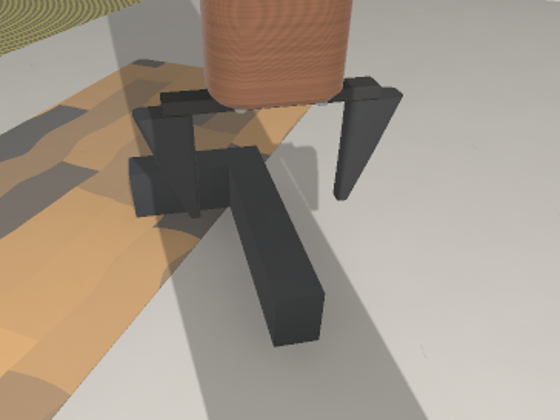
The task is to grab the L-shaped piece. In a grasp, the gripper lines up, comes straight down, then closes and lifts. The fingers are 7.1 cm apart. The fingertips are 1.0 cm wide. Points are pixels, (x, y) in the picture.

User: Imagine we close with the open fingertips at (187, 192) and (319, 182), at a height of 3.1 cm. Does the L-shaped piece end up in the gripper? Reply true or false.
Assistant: false
